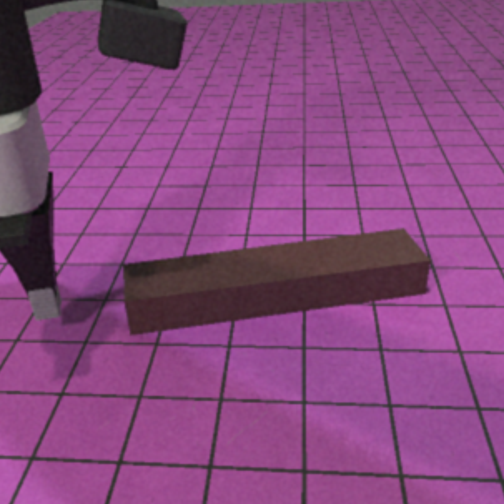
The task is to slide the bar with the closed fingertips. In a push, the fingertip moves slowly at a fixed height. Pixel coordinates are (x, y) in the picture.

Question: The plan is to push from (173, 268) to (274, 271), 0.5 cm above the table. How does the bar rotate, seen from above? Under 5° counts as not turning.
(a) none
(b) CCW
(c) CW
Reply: a
